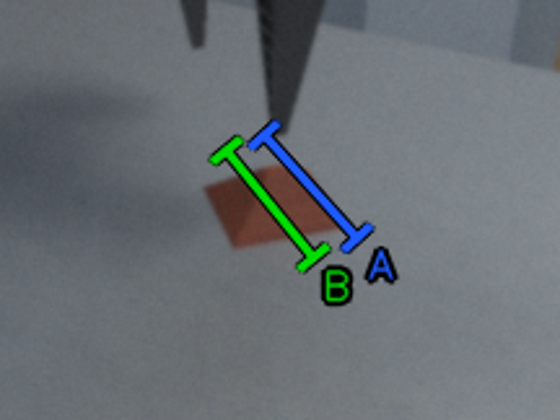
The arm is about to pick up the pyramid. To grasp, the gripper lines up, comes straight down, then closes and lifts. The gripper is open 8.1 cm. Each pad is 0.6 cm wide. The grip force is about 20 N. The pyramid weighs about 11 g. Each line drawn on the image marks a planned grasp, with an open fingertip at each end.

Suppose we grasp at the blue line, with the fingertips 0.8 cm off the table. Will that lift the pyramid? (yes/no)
no
